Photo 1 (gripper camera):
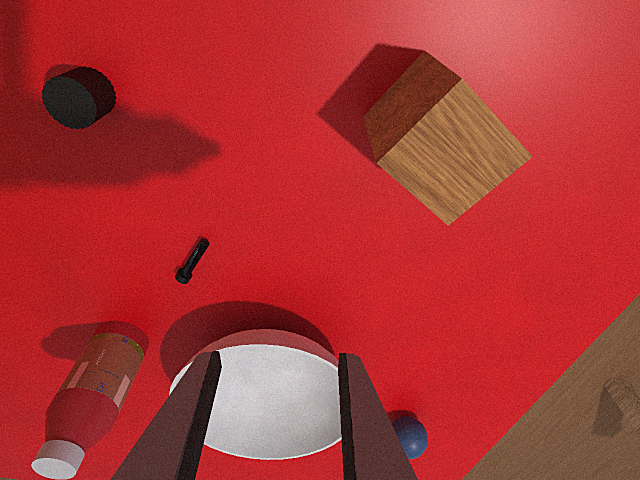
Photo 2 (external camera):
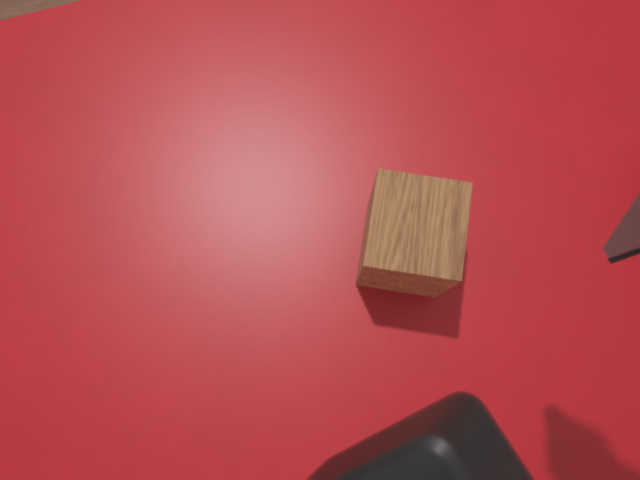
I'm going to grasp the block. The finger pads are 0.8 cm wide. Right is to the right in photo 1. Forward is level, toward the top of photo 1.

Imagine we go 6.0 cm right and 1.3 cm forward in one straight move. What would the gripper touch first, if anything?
Nothing
